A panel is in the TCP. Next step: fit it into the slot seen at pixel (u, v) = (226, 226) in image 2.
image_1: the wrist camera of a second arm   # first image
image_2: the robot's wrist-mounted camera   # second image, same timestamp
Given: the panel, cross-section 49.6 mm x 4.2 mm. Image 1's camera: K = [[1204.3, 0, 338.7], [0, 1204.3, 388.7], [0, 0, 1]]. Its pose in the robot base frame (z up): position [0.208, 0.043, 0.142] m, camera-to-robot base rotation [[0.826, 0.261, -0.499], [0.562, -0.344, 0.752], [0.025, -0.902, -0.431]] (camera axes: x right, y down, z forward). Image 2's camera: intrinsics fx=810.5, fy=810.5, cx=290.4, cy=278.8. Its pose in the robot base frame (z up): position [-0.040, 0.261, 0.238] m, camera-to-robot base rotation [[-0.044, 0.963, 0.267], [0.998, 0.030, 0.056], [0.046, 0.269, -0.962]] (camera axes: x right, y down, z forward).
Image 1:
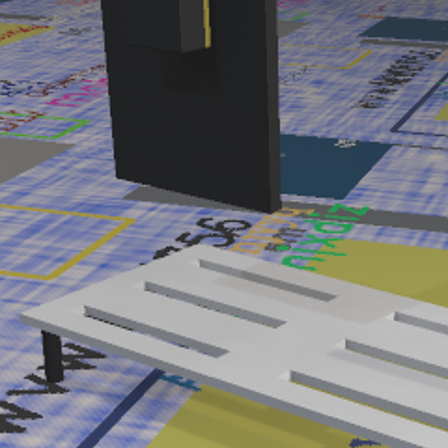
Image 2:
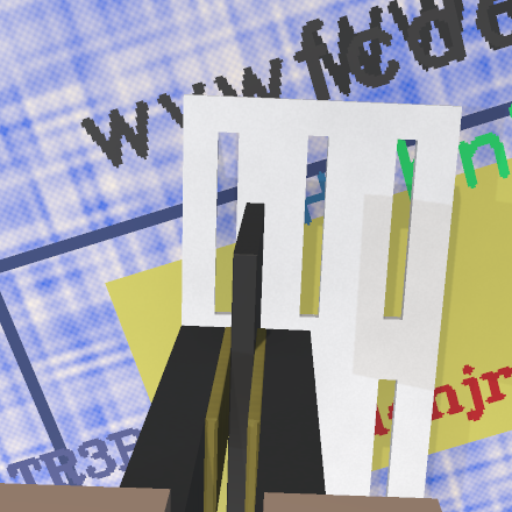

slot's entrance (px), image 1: (147, 330)
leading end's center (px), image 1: (195, 193)
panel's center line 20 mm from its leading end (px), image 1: (191, 112)
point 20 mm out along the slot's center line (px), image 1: (143, 257)
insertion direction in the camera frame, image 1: [-0.02, 0.90, 0.43]
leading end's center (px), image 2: (252, 307)
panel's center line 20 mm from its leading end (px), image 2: (248, 335)
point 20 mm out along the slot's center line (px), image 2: (223, 242)
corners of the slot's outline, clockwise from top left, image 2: (218, 132), (238, 132), (234, 315), (214, 314)
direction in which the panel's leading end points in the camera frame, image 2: [-0.01, -0.26, 0.96]
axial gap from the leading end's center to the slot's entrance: 37 mm
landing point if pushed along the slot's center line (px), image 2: (252, 267)
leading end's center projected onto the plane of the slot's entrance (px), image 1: (199, 331)
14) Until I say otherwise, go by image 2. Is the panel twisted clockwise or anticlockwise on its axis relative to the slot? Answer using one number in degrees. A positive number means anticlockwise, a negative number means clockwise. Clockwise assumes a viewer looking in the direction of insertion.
0
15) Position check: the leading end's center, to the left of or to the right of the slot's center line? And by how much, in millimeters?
7 mm right
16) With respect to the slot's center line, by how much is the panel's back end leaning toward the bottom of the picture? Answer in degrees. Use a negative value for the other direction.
0
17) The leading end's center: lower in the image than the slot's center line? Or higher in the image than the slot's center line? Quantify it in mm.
12 mm lower
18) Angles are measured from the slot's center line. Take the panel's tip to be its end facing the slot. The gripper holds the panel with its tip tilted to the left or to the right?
The tip is tilted to the right.
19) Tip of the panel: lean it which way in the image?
Left
